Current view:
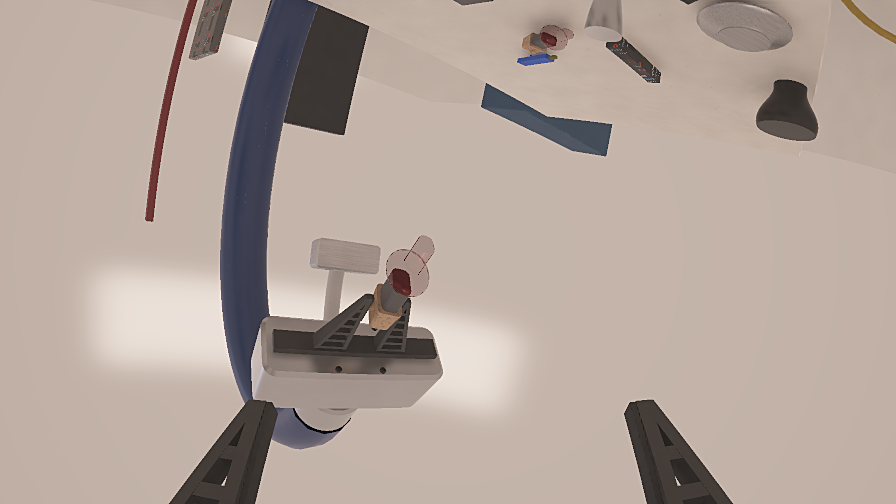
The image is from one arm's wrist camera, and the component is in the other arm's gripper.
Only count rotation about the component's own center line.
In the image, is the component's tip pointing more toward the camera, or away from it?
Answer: Toward

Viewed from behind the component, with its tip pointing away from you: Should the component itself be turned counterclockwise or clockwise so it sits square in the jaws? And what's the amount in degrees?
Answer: Clockwise, 8°
